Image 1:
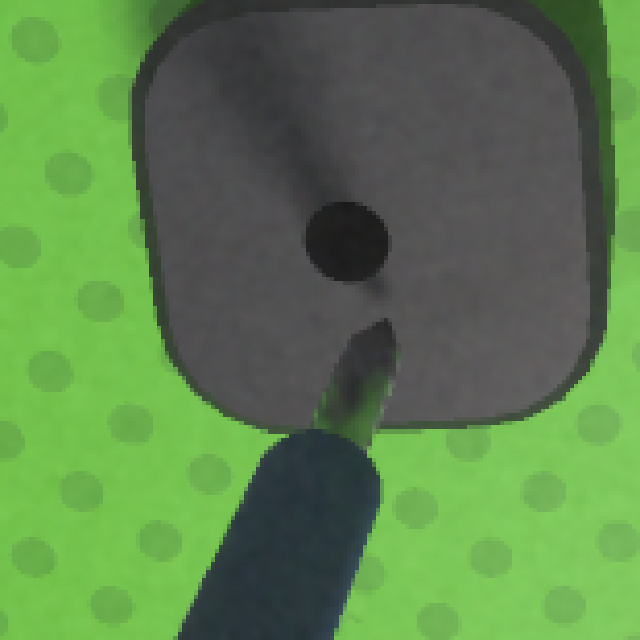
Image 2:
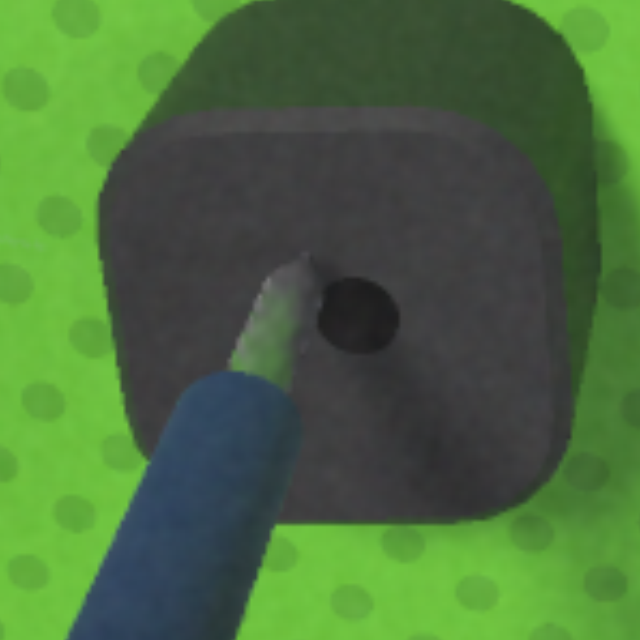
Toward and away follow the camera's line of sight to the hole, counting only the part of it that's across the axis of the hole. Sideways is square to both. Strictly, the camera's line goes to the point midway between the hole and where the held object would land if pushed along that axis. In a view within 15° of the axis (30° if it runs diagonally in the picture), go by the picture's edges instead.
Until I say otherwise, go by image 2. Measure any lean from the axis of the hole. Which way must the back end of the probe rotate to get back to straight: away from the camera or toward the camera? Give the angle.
Away from the camera, 2.8°

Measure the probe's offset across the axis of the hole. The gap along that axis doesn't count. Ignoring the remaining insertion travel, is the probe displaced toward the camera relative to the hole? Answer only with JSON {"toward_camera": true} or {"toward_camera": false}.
{"toward_camera": true}

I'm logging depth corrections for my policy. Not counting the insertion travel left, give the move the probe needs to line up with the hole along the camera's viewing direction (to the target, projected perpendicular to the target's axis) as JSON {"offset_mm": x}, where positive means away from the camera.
{"offset_mm": 5}

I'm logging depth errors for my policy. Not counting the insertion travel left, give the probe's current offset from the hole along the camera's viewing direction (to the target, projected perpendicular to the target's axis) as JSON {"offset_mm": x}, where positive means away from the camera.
{"offset_mm": -5}

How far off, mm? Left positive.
6 mm

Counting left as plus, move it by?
-6 mm
